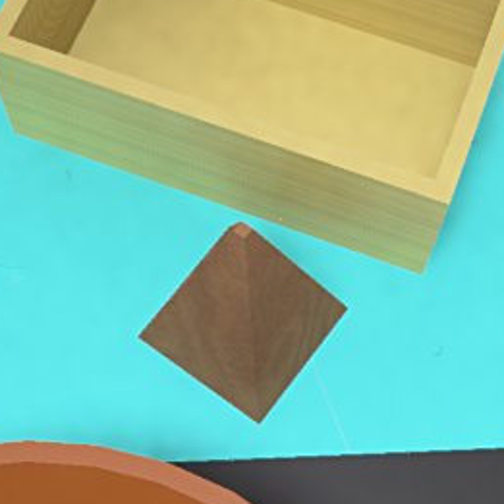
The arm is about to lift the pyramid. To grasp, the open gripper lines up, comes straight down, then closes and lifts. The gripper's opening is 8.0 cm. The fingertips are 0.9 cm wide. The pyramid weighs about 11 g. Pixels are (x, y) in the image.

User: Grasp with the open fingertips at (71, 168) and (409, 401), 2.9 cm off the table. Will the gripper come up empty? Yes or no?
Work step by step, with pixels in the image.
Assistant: Way in: clear.
The fingers overlap it by 1.7 cm from their tips.
Width at the pads: 1.2 cm
Once gripped, the pads press on it about 20° from head-on.
Weight: about 11 g
Center of mass: (243, 300), 0.3 cm horizontally from the middle of where it's gripped
The pads can hold that.
Answer: No
